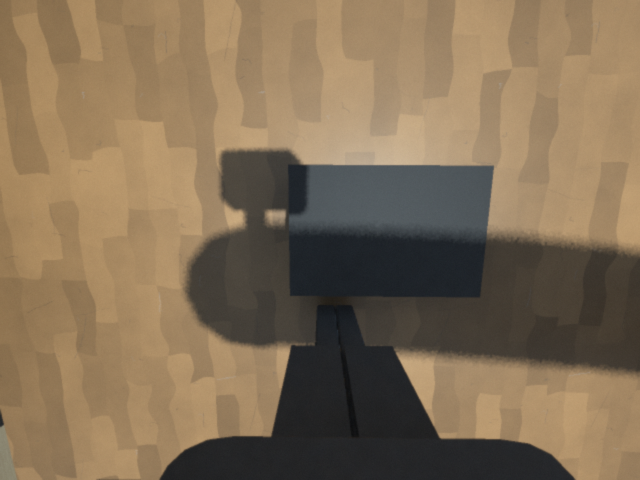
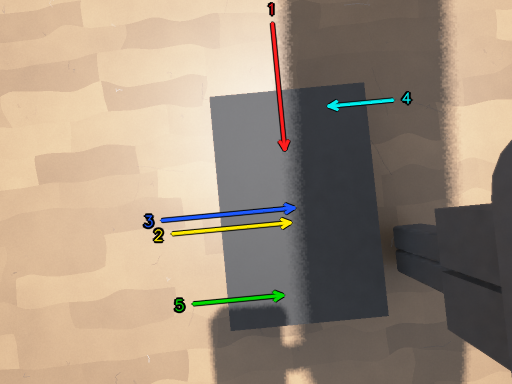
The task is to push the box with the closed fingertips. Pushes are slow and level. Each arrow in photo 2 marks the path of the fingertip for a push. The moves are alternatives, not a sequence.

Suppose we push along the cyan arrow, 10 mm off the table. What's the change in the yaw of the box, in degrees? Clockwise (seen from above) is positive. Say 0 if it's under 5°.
-15

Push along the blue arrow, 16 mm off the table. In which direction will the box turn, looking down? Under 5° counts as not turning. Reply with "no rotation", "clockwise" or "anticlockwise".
no rotation

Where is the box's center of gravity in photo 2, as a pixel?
(295, 205)

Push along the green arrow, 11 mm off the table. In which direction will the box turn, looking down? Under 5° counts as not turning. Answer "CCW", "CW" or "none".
CCW
